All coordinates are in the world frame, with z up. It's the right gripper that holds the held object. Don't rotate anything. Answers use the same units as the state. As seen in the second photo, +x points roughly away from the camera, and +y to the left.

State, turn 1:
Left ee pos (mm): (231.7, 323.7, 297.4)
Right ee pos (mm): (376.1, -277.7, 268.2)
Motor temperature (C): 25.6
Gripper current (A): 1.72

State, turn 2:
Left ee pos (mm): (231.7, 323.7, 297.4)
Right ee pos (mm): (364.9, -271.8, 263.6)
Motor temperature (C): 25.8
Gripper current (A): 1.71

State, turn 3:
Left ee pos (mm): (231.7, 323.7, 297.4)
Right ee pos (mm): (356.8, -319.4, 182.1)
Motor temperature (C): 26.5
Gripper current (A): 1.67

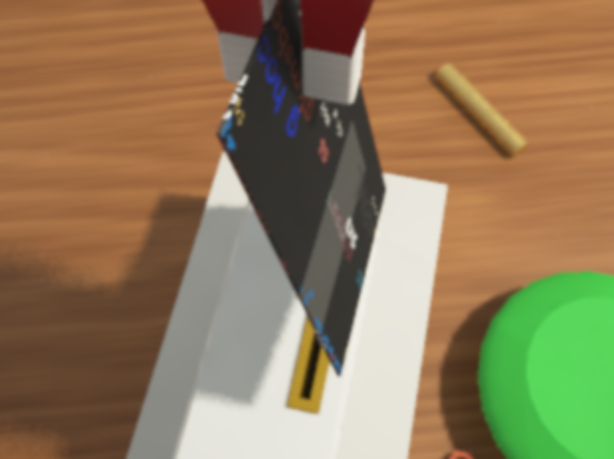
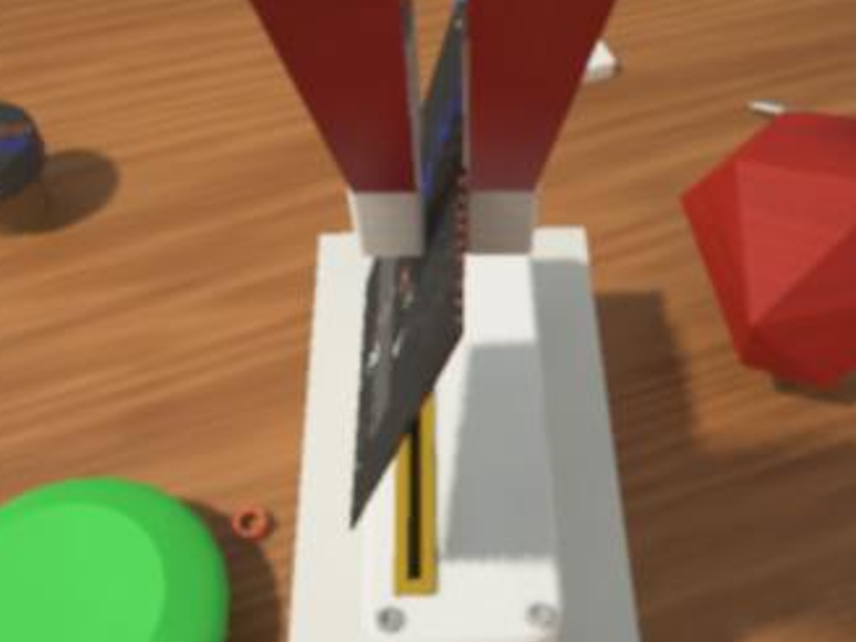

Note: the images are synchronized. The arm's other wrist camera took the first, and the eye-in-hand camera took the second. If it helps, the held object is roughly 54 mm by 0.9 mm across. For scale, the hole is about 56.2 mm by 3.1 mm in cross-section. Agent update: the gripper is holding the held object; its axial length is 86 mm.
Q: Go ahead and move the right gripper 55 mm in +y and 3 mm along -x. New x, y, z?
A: (353.8, -264.4, 182.1)

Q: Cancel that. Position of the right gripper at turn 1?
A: (376.1, -277.7, 268.2)

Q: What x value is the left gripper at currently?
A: 231.7
